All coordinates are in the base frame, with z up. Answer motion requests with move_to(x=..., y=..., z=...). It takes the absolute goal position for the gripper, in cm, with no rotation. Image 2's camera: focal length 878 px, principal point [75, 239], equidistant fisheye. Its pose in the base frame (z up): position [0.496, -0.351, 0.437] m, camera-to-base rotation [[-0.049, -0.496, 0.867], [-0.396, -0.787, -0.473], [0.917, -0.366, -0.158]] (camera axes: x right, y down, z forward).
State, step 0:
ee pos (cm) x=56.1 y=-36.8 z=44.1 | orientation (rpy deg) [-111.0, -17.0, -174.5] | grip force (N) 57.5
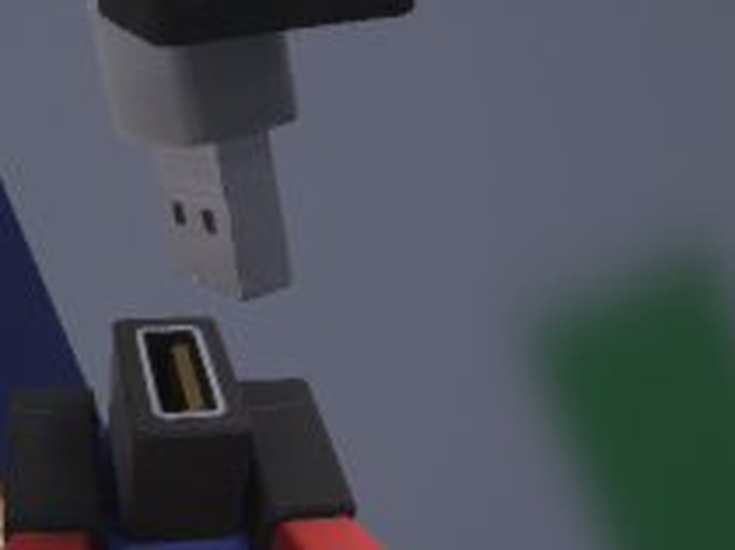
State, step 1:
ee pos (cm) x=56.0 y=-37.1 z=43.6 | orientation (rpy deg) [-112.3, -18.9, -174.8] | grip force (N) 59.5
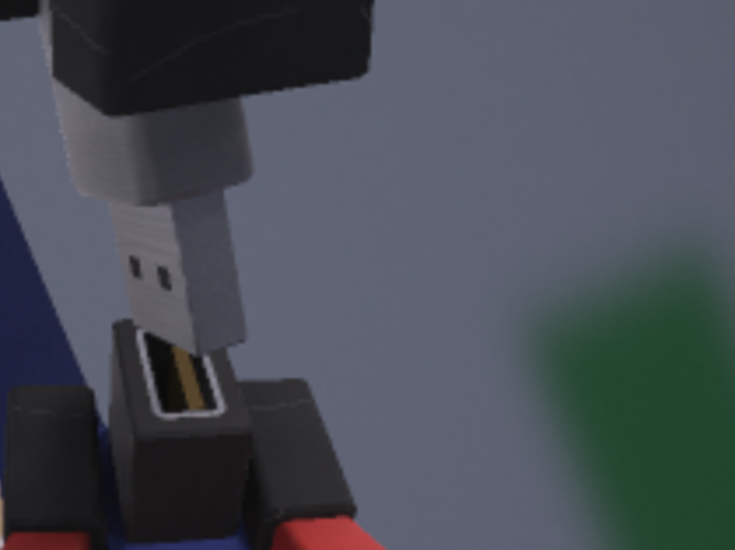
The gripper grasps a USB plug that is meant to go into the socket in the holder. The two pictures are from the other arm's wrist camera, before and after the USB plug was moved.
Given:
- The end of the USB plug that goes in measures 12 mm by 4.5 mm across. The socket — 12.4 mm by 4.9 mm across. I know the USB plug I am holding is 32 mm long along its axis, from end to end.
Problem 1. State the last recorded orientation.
[-112.3, -18.9, -174.8]
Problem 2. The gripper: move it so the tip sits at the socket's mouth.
move_to(x=56.5, y=-37.8, z=43.3)
